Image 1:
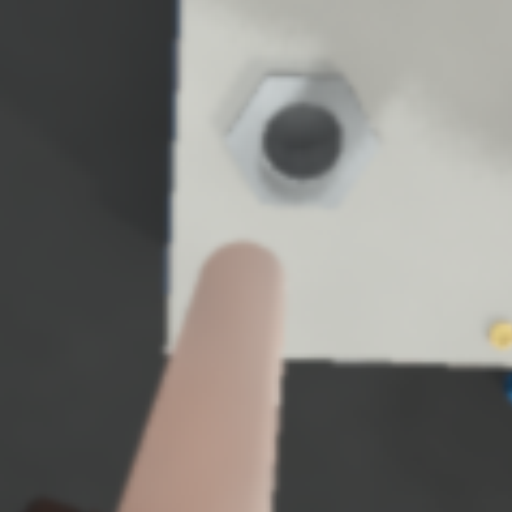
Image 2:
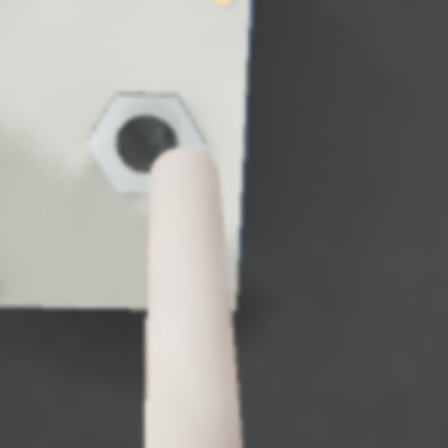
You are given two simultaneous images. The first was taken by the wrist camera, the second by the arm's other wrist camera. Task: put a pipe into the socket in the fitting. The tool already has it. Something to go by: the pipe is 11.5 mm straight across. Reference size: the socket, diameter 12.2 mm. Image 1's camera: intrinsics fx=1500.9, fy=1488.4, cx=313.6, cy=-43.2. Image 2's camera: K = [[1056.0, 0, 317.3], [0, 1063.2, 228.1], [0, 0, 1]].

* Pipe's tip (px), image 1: (242, 285)
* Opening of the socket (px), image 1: (302, 142)
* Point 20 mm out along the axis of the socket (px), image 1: (306, 185)
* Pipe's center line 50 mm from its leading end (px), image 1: (217, 408)
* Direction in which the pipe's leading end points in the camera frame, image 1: [0.00, -0.01, 1.00]
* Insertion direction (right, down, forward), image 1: [-0.03, -0.17, 0.98]
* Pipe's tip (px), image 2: (185, 177)
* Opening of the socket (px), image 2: (146, 145)
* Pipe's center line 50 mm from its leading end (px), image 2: (191, 388)
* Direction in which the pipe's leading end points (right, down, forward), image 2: [-0.12, -0.57, 0.81]
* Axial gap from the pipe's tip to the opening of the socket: 35.4 mm
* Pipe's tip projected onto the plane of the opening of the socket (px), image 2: (189, 105)
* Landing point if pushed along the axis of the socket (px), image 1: (245, 195)

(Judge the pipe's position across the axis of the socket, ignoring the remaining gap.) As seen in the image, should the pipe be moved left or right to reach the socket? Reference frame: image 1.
Right

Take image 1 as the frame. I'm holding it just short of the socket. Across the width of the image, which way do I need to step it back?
To the right.

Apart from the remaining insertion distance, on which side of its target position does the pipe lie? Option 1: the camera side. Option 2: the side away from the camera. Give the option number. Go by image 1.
2

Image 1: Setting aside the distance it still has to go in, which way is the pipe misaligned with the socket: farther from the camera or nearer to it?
Farther

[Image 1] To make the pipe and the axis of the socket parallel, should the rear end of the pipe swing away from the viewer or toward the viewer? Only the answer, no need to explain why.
Away

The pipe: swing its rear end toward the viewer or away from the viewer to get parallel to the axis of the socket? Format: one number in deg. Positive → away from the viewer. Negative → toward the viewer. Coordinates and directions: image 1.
9
